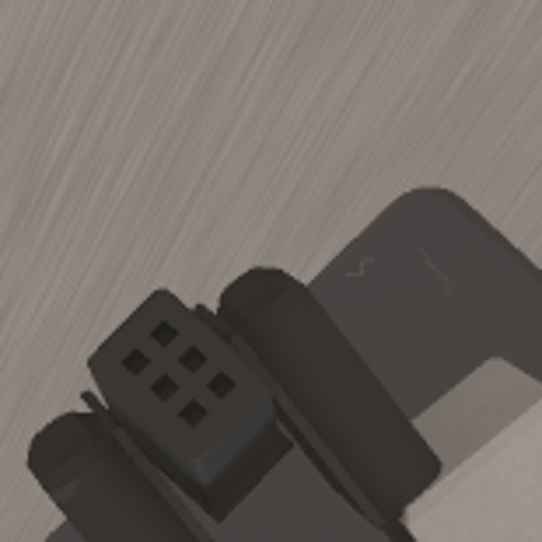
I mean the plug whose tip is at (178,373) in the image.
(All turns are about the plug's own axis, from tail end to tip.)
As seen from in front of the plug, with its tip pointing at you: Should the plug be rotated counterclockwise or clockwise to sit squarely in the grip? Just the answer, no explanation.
clockwise
